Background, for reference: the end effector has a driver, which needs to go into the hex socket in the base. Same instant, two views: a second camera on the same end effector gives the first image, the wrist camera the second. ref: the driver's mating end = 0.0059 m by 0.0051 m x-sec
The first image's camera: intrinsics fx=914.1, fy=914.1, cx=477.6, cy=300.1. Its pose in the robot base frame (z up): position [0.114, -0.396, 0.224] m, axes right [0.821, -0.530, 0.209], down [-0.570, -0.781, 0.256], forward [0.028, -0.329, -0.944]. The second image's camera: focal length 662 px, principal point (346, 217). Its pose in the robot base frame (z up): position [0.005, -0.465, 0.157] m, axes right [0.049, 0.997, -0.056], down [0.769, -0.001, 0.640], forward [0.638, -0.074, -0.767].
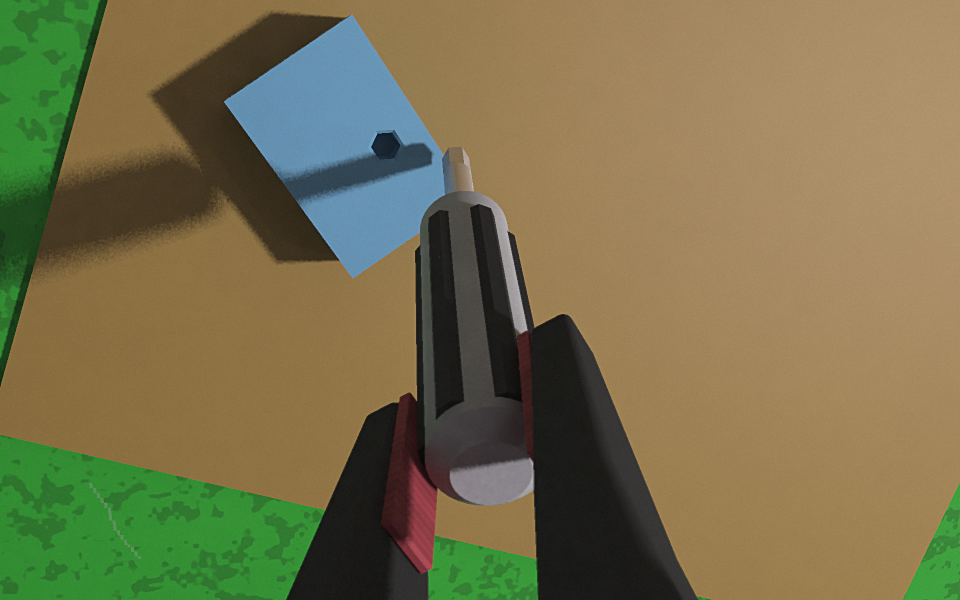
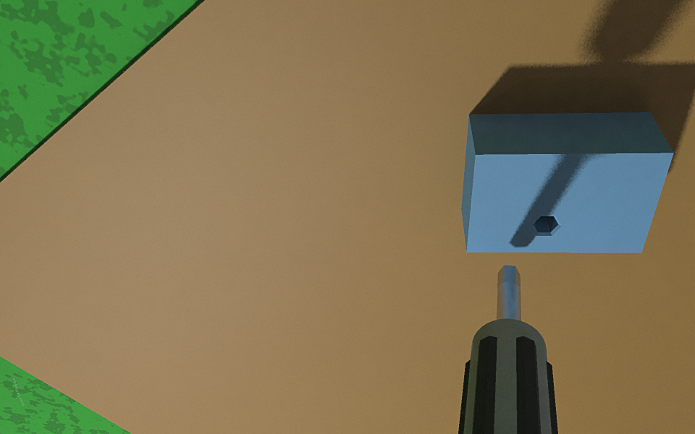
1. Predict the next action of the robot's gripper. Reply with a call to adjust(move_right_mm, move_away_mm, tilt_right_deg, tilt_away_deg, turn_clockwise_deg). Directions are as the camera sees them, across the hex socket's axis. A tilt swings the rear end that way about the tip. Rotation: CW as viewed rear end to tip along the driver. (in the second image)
adjust(12.2, -7.9, 4, 17, 0)
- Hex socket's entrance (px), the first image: (386, 146)
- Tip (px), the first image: (455, 157)
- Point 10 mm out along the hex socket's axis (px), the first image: (391, 150)
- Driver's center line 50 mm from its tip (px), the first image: (468, 268)
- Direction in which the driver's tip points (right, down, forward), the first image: [-0.06, -0.52, 0.85]
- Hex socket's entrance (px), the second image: (546, 225)
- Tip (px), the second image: (509, 273)
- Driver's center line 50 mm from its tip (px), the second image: (508, 390)
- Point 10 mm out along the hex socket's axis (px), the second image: (553, 251)
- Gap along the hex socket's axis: 6.9 mm
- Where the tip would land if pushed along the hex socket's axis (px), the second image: (505, 255)
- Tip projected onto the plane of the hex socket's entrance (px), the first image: (449, 154)

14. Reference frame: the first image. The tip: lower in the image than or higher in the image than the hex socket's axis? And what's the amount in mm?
Lower, 2.1 mm

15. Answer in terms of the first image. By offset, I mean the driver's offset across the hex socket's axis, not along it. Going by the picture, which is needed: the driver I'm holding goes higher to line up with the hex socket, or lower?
higher

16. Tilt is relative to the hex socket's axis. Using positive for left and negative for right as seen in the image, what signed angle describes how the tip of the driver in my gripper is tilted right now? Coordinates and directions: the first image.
-8°

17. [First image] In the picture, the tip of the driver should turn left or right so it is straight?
left
